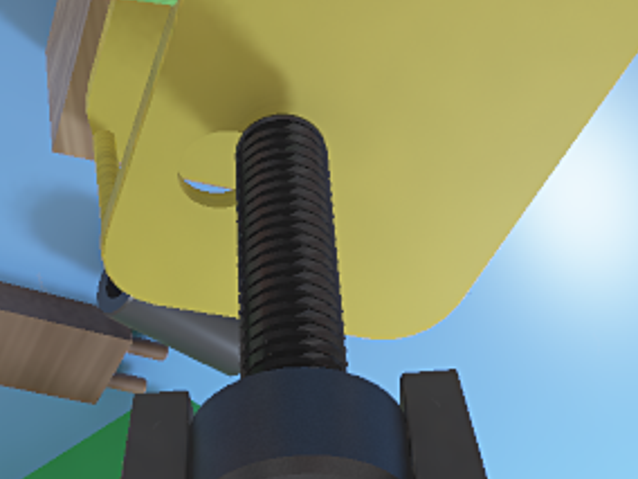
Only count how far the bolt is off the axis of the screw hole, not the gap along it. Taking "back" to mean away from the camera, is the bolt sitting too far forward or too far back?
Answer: too far forward
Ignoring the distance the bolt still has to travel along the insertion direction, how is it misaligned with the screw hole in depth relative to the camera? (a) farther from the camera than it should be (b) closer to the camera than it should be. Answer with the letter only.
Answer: b
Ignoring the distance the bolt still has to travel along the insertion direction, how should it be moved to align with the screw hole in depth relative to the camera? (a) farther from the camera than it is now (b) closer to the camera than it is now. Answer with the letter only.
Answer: a
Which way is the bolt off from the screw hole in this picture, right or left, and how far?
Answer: Right, 11 mm
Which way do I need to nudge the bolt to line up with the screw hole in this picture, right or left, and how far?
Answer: Left, 11 mm
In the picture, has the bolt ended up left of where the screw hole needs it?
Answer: No
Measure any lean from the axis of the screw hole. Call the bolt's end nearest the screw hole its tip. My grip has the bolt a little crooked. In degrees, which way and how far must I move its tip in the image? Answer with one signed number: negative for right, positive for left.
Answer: 7.2°
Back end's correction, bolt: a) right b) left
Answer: a
